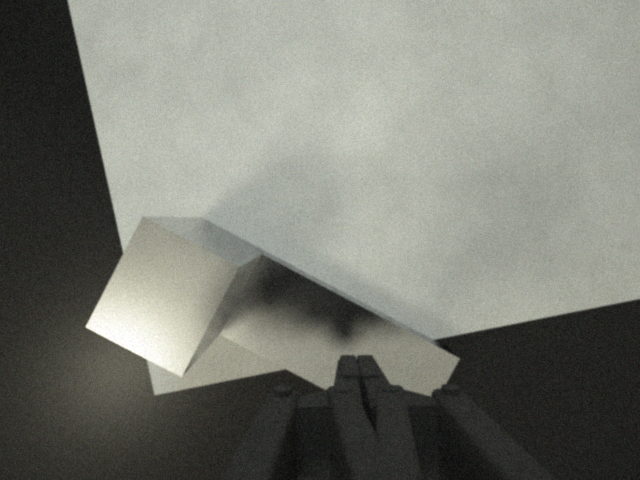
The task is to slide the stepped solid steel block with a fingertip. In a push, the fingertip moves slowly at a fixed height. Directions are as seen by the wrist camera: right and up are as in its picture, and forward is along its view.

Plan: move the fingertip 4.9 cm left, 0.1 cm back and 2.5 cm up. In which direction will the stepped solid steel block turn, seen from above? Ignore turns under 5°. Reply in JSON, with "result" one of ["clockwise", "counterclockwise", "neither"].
{"result": "neither"}

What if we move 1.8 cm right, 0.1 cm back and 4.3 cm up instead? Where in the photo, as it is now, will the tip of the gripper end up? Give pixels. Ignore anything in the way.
(412, 252)

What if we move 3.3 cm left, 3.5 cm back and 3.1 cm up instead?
(236, 304)

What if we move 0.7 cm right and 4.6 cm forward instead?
(365, 352)

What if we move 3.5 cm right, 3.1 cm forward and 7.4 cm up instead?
(441, 170)
